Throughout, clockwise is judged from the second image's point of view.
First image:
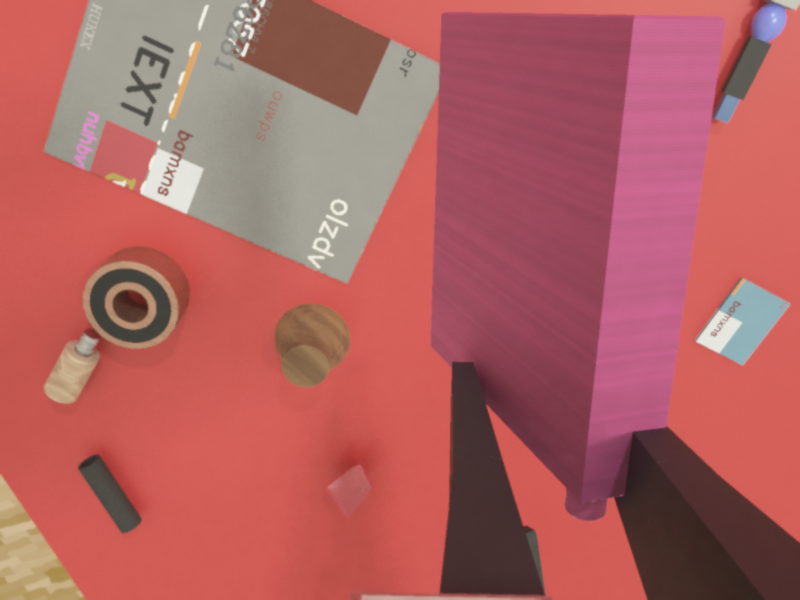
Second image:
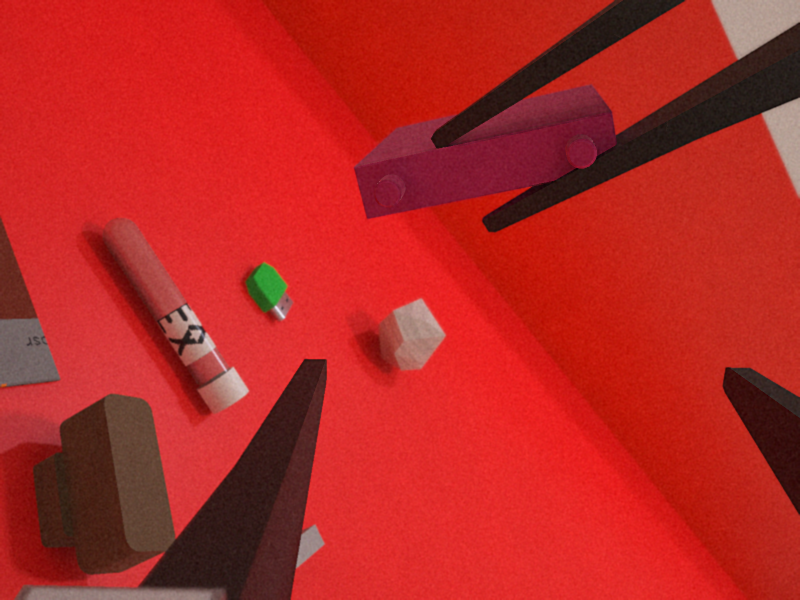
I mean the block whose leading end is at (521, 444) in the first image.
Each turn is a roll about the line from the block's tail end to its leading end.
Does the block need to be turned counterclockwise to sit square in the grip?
yes
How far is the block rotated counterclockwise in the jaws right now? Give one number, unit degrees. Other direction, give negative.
-19
